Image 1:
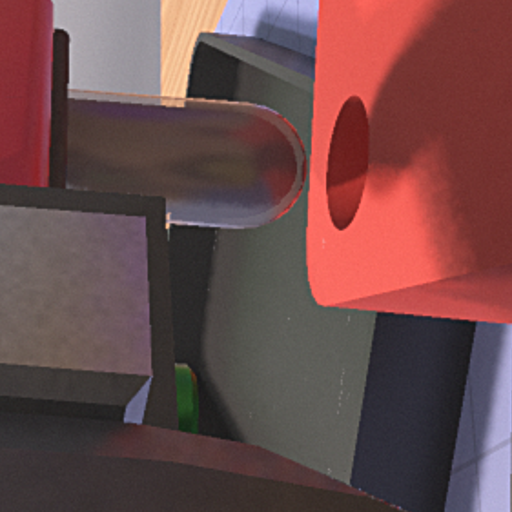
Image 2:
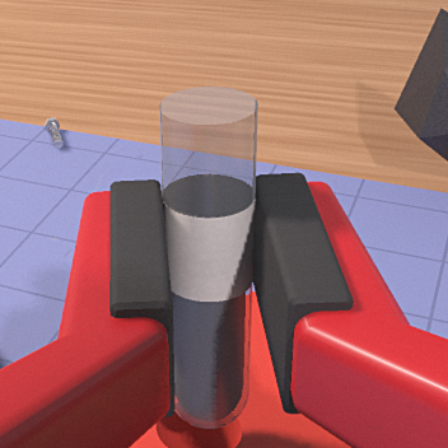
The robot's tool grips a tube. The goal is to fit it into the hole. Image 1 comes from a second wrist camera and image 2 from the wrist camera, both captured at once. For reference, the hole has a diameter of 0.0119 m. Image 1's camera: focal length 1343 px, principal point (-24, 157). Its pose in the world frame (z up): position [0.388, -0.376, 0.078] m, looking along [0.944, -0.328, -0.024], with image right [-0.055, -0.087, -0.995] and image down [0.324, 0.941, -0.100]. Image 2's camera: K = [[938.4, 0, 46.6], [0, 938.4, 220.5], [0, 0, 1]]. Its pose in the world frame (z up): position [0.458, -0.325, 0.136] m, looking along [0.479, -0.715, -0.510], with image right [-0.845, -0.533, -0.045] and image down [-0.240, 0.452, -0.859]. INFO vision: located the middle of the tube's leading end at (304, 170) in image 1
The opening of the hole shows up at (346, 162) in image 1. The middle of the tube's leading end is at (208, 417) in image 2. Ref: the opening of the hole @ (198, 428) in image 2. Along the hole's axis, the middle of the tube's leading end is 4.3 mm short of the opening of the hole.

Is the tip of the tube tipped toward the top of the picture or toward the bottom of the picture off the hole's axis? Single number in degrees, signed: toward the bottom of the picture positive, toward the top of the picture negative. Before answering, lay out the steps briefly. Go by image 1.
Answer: Tip at (304, 170)
10 mm back along its center line: (186, 161)
If it were straight, that would be at (187, 159)
The difference has a component of 2.3 px toward the bottom of the picture
At about 11.75 px/mm, that's 2.3 / 11.75 = 0.2 mm
Its rear end leans asin(0.2 / 10) = 1° that way, so its tip points toward the top of the picture
=> -1

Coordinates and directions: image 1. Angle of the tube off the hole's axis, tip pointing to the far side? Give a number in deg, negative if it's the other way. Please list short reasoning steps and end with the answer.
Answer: Tip at (304, 170)
10 mm back along its center line: (186, 161)
If it were straight, that would be at (187, 159)
The difference has a component of 0.8 px to the far side
At about 2.12 px/mm, that's 0.8 / 2.12 = 0.4 mm
Its rear end leans asin(0.4 / 10) = 2° that way, so its tip points to the near side
=> -2

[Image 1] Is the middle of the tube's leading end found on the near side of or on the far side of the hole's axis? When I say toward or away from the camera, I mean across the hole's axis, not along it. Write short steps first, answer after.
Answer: Image 1: tip at (304, 170), hole at (346, 162)
Image 2: tip at (208, 417), hole at (198, 428)
Let g be the gap along the axis, d the offset away from image 1's camera, and s the offset downward in image 1
s ≈ 1.0 mm
In image 1 it looks 3.4 mm out along the axis: 0.96 g + 0.29 d = 3.4
In image 2 it looks 1.2 mm across the axis (right is positive): -0.74 d - 0.68 s = 1.2
Solving: g = 4.3 mm, d = -2.5 mm
=> Near side
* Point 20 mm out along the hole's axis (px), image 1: (118, 139)
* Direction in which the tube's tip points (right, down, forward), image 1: [1.00, 0.08, -0.01]
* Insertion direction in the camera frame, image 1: [0.99, 0.10, 0.02]
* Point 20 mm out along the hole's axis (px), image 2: (204, 311)
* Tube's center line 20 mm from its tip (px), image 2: (208, 294)
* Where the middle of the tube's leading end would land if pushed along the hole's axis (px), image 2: (206, 441)
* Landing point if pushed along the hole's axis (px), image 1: (354, 175)

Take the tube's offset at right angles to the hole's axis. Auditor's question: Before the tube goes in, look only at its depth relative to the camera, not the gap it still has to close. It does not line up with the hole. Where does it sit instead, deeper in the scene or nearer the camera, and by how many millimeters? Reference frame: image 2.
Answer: Nearer the camera, 2.5 mm
